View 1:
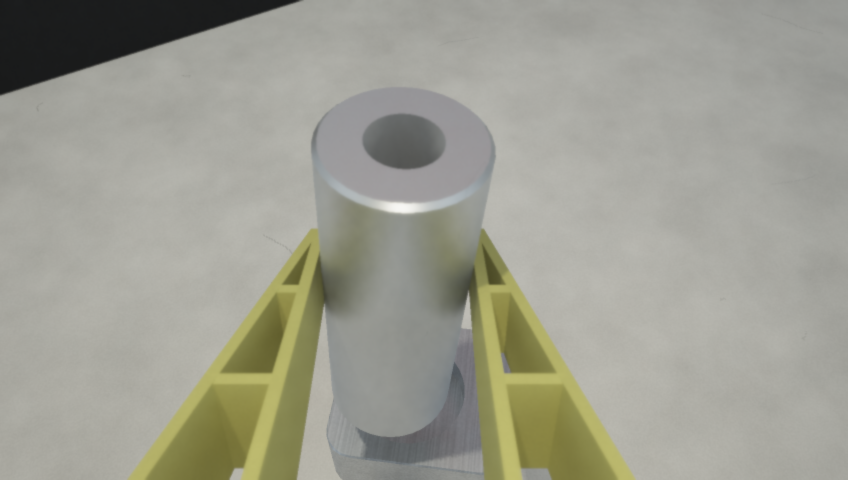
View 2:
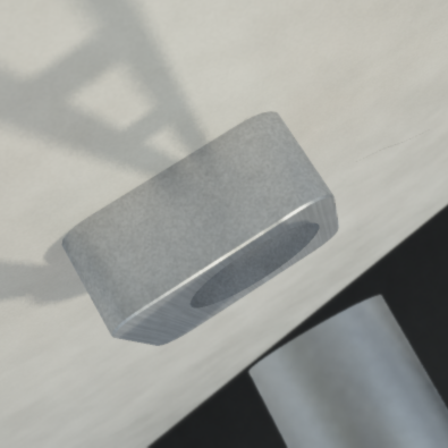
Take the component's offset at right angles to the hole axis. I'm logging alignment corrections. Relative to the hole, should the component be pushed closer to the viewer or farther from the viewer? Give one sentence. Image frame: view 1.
It should be pushed farther from the viewer.
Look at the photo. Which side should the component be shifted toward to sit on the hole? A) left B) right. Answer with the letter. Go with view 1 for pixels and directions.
B
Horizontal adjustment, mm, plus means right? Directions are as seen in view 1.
6.3 mm
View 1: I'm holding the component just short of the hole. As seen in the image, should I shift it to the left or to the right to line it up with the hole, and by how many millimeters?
To the right, 6.3 mm
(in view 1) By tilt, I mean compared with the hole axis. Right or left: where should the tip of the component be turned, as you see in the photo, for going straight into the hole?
right
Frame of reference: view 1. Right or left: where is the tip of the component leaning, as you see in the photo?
left
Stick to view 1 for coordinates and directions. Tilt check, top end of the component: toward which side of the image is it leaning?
Right
